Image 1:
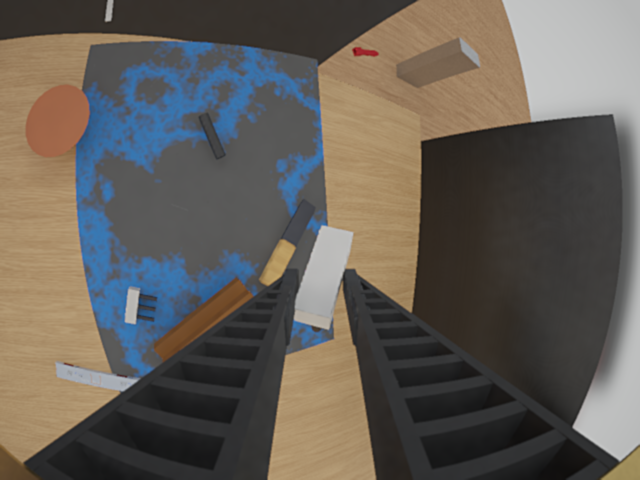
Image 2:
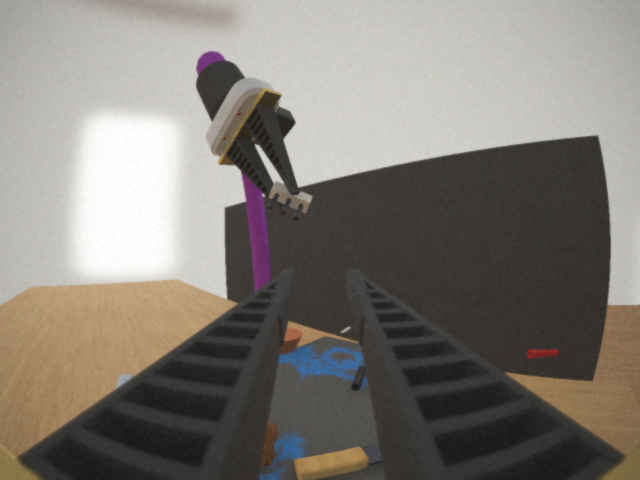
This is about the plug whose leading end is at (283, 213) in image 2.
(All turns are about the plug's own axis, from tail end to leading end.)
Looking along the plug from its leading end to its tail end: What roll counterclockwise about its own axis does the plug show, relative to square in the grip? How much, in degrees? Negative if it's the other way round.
+15
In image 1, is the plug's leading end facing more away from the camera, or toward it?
Away
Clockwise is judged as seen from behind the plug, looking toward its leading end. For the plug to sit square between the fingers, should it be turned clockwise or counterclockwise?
Counterclockwise
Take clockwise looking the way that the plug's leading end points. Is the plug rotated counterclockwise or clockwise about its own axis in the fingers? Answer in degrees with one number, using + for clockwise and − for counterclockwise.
+15
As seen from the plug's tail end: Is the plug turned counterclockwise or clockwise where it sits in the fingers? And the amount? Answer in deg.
15° clockwise
